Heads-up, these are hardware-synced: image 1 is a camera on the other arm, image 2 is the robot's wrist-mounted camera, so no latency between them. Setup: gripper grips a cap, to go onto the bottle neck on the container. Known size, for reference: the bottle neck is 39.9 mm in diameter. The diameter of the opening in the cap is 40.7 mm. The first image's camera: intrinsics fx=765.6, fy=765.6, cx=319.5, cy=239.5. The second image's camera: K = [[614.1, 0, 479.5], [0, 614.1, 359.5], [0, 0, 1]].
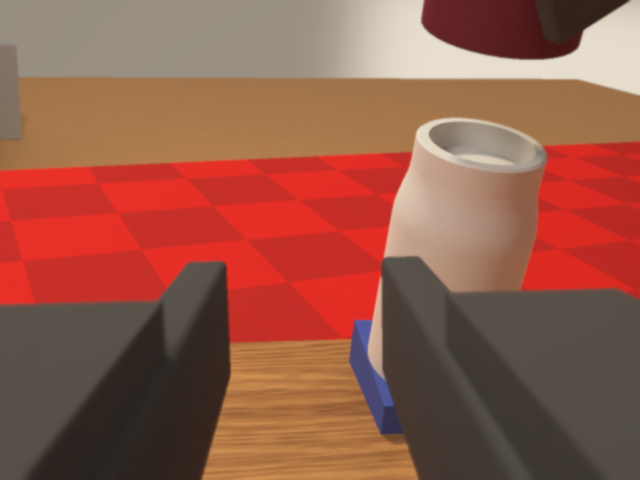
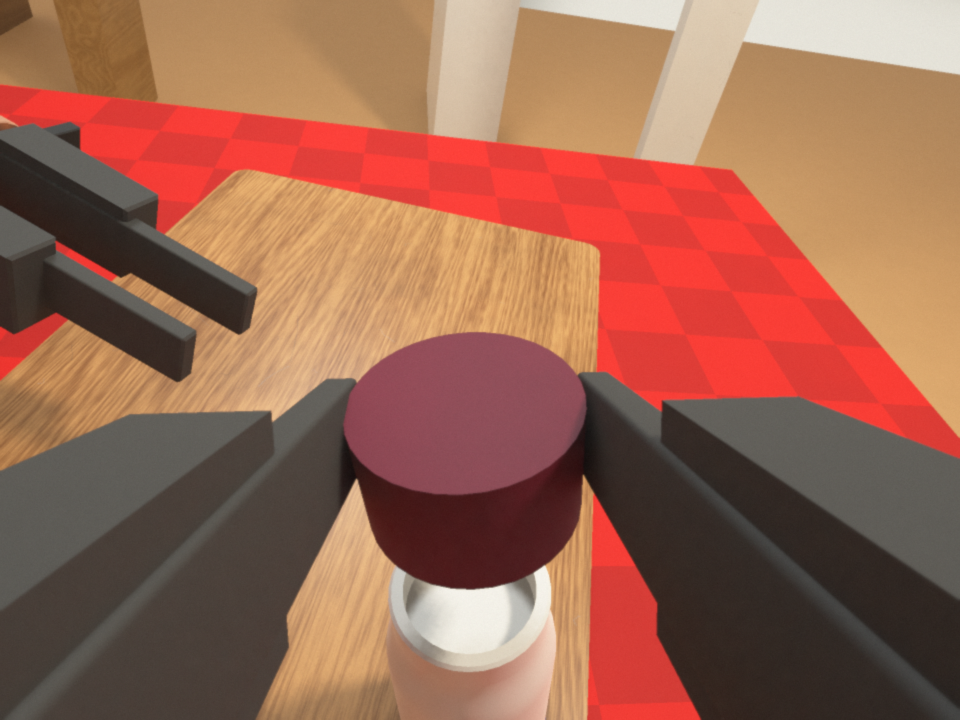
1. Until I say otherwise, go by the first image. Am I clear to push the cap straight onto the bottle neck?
No. Tilt the cap's tail end 5 degrees away from the camera, pivoting on its leading end. Shift the cap 2 mm right. Then guide it straight on.
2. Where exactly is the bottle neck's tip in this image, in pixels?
(481, 141)
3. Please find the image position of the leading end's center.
(499, 30)
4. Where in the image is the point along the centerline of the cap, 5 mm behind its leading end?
(503, 13)
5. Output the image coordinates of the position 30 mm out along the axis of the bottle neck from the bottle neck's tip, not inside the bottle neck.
(504, 44)
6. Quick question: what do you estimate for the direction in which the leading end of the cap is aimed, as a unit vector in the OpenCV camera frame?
[-0.08, 0.82, 0.57]
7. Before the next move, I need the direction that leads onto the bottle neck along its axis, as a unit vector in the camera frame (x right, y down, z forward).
[-0.11, 0.86, 0.50]
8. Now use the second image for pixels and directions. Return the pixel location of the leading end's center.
(474, 495)
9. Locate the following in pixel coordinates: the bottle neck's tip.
(469, 586)
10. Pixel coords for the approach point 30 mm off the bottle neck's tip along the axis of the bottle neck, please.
(467, 512)
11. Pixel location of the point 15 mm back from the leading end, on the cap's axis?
(469, 444)
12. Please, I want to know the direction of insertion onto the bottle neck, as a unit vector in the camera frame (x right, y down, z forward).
[0.01, 0.76, 0.65]
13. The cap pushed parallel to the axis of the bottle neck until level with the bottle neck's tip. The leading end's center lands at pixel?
(476, 579)
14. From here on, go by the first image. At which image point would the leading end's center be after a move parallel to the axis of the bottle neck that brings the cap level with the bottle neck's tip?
(474, 140)
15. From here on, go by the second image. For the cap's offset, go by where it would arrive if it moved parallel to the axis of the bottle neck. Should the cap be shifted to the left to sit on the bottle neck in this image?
Yes
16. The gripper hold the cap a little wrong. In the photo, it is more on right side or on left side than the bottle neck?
Right side
